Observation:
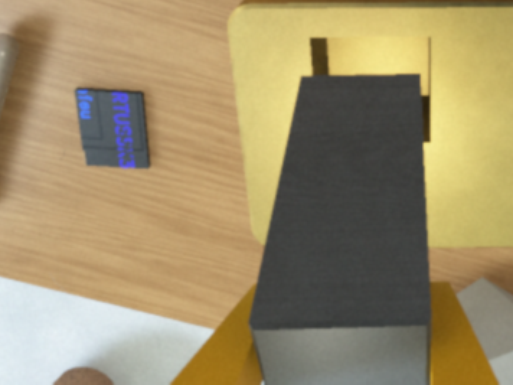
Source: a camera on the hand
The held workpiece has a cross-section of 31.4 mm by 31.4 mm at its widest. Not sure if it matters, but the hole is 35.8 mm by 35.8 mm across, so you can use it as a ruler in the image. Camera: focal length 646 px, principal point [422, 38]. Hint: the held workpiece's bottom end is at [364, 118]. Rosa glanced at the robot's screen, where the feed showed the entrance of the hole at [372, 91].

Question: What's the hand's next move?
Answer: Tilt the held workpiece's rear end 3 degrees to the left and 12 degrees nearer to the camera, pivoting on its tip. Then push it straight in.
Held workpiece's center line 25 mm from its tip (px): [359, 184]
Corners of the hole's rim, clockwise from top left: [309, 37], [430, 36], [430, 142], [317, 143]
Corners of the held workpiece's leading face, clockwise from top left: [305, 76], [416, 74], [417, 156], [315, 158]
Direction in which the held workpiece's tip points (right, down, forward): [-0.03, -0.55, 0.83]
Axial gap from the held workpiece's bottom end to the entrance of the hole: 18.9 mm
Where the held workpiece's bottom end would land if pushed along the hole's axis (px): [368, 88]
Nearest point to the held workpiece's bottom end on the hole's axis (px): [367, 121]
